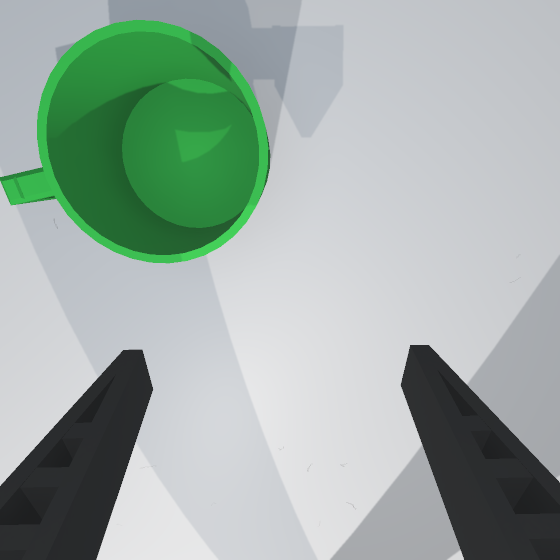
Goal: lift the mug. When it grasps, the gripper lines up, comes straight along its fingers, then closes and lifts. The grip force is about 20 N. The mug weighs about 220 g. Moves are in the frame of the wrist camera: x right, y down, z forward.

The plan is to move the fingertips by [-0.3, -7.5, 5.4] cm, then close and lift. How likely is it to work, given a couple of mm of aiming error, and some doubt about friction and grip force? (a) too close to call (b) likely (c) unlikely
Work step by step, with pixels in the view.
Open fingertips: [187, 152] and [352, 151]
Their height above the table: 6.8 cm
Way in: clear.
The fingers overlap it by 1.0 cm from their tips.
Width at the pads: 0.4 cm
Once gripped, the pads press on it head-on.
Weight: about 220 g
Center of mass: [171, 158]
The pads can hold that.
Answer: b

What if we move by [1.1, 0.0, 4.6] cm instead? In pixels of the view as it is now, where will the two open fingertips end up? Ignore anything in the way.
[218, 341] and [392, 338]

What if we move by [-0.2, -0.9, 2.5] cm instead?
[170, 323] and [374, 319]

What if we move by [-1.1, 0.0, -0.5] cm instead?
[97, 375] and [368, 370]
